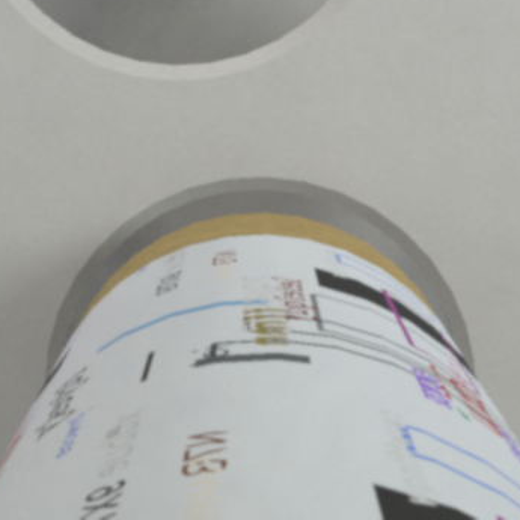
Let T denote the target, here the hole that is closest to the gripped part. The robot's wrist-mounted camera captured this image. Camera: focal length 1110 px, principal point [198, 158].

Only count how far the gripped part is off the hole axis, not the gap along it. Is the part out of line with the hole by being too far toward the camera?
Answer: Yes
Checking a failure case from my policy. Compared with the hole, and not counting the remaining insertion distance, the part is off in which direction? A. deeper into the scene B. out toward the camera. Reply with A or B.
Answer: B
